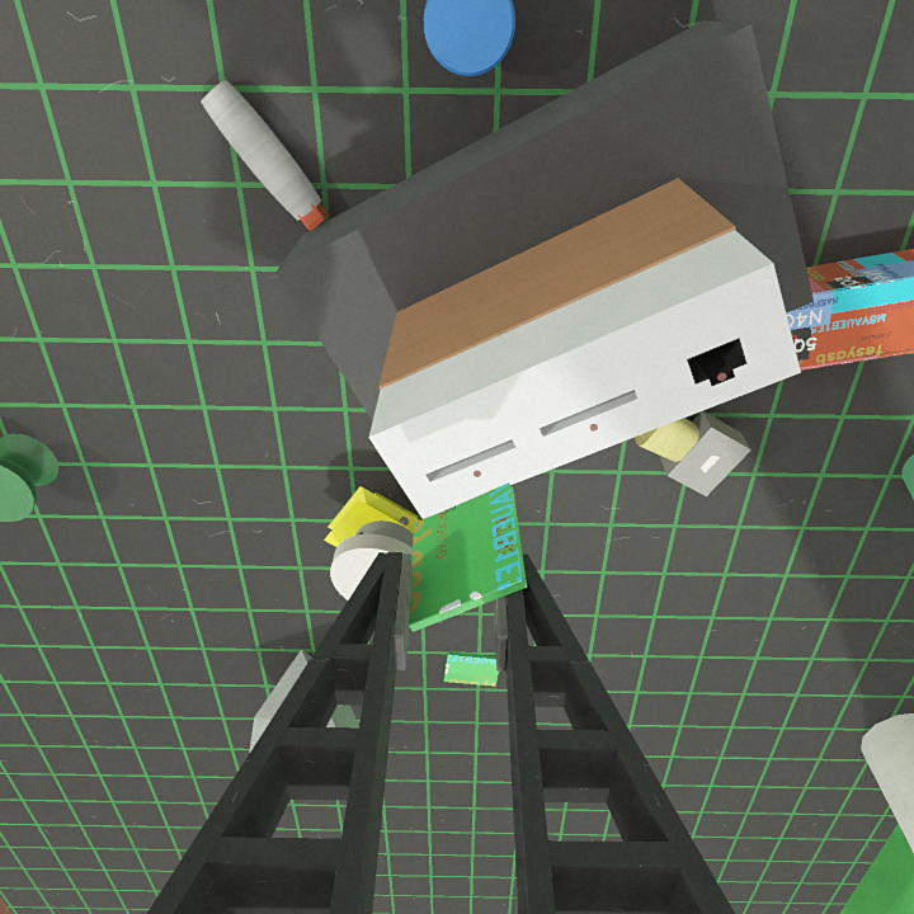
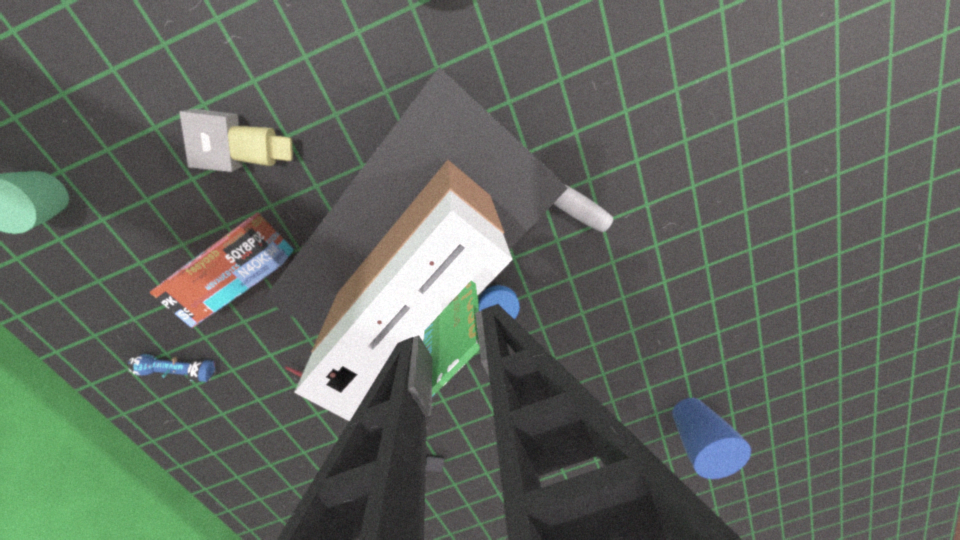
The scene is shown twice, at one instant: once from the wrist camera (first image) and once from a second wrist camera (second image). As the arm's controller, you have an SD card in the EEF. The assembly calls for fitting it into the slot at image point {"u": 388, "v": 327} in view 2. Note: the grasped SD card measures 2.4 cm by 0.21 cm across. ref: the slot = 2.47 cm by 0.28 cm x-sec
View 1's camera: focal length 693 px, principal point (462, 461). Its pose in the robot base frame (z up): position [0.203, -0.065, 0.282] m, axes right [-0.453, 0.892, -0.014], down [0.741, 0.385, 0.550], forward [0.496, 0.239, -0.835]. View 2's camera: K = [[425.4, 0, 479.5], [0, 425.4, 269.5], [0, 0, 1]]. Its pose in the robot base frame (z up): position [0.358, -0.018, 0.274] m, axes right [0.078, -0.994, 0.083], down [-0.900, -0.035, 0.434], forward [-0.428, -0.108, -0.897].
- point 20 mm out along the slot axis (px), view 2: (382, 360)

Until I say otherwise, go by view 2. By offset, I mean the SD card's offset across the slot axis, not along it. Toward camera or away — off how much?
24.9 mm toward the camera.
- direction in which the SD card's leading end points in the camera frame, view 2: [-0.06, -0.46, 0.89]
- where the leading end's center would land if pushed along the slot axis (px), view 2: (448, 275)
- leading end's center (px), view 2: (449, 307)
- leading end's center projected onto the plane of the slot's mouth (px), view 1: (464, 451)
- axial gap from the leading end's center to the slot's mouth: 23.0 mm
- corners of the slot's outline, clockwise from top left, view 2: (405, 304), (411, 308), (372, 350), (366, 346)
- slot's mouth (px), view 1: (587, 413)
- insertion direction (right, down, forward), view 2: [-0.08, -0.43, 0.90]

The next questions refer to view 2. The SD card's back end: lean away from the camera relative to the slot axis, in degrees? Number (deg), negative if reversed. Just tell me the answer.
2

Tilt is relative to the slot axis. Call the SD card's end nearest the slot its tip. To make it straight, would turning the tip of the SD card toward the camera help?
No
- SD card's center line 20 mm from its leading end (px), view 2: (449, 346)
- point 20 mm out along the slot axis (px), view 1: (600, 458)
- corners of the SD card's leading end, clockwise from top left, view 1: (414, 522), (508, 481), (513, 488), (418, 529)

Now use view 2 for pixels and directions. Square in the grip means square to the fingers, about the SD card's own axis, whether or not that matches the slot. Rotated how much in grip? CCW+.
+28°

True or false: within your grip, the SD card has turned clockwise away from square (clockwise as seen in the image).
False
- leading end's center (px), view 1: (462, 505)
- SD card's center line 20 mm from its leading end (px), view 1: (464, 564)

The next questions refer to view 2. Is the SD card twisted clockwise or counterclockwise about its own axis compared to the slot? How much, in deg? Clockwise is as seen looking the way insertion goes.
1° counterclockwise
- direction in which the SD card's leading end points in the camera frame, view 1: [-0.02, -0.53, 0.84]

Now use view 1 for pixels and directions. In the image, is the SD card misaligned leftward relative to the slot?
Yes

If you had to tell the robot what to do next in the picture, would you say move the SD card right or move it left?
I'd say move it right.
